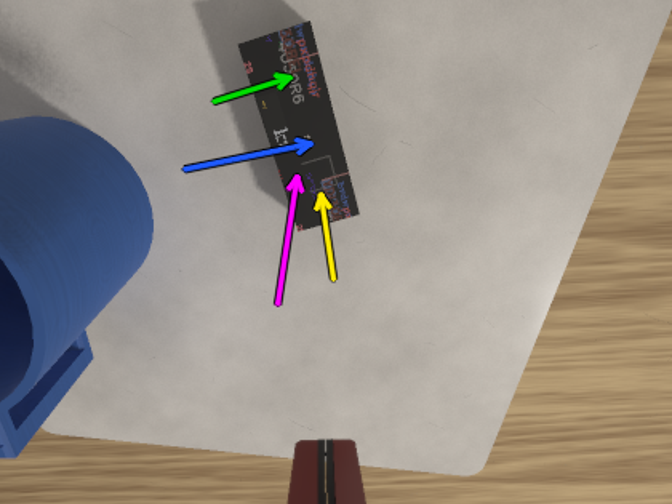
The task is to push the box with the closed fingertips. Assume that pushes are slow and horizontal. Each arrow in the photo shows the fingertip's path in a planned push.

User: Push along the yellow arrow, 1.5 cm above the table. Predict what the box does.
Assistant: It slides along with almost no turn.
